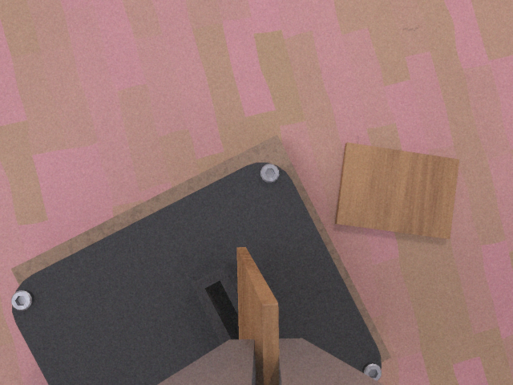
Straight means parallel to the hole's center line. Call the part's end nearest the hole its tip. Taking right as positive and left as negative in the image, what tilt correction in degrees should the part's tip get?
3°

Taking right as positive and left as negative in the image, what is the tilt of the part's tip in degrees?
-3°

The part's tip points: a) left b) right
a

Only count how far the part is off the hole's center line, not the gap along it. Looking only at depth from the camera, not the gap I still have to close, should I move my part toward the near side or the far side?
Toward the far side.

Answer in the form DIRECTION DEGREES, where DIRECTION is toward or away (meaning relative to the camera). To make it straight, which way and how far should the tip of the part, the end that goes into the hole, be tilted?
away 4

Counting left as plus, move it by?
1.1 mm

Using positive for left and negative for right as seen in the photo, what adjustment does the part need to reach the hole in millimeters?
+1.1 mm

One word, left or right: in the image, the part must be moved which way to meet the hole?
left

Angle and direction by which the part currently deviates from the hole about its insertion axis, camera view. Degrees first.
26° clockwise

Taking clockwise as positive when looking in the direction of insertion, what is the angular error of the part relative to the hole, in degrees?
26°
